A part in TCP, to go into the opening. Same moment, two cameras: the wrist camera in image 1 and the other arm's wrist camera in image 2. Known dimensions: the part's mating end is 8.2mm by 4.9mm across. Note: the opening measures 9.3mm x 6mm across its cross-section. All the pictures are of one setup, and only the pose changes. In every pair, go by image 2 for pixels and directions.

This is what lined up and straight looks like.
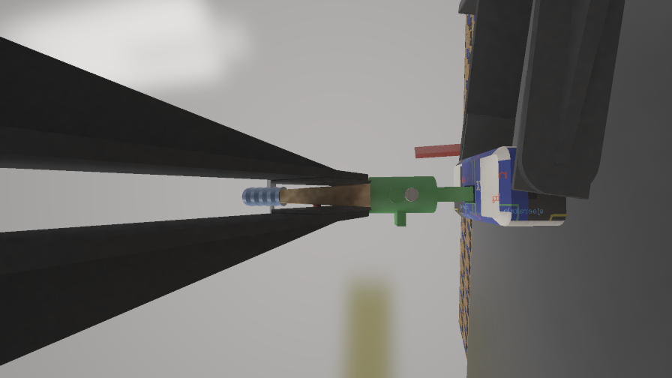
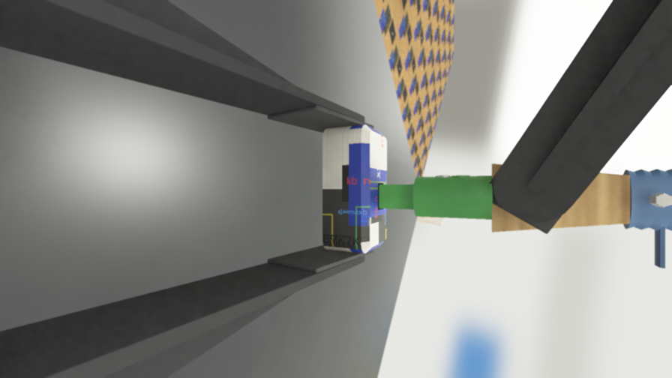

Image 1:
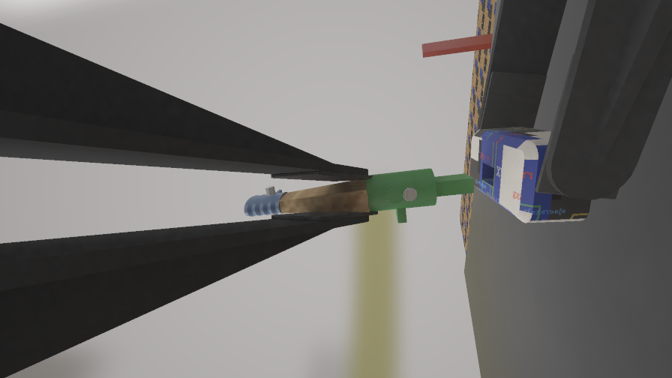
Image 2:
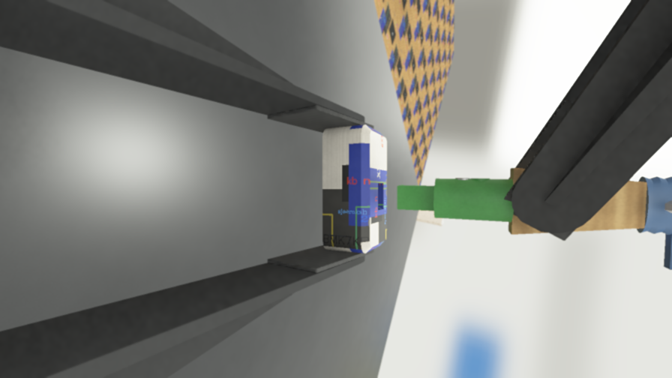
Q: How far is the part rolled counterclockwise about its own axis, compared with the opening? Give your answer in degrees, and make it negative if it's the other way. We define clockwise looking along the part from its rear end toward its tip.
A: 3
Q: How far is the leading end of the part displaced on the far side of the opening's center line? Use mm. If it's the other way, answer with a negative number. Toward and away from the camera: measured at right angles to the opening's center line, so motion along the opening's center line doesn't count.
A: 2.7
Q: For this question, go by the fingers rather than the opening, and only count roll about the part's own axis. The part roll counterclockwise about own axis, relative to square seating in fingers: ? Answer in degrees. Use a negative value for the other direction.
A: -15
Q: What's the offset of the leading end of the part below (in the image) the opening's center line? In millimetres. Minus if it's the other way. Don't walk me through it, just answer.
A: 0.1
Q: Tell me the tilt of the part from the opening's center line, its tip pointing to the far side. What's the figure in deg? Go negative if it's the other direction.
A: -4

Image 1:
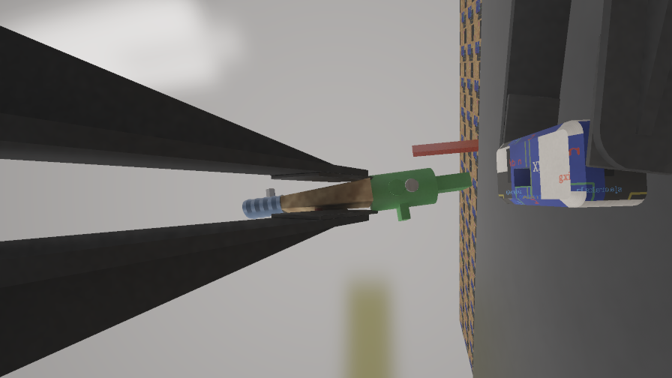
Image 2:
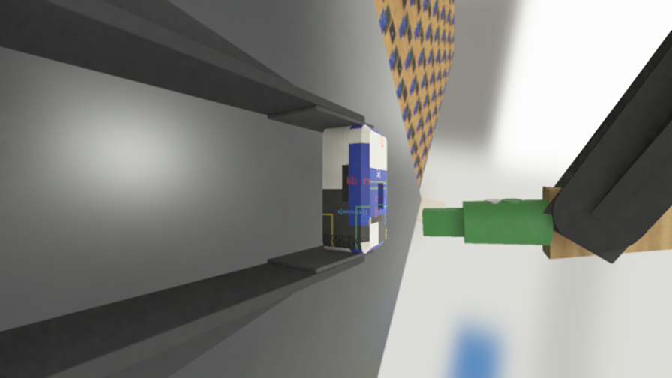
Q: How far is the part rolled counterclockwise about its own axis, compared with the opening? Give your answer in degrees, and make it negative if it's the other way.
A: 9
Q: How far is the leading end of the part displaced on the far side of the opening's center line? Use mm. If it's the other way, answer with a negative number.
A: 1.0
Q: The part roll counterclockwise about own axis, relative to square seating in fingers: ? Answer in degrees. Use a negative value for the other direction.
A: 9
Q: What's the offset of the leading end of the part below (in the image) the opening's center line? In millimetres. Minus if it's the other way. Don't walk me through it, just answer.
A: 8.3
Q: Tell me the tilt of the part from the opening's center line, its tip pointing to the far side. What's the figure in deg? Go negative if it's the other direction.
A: -5
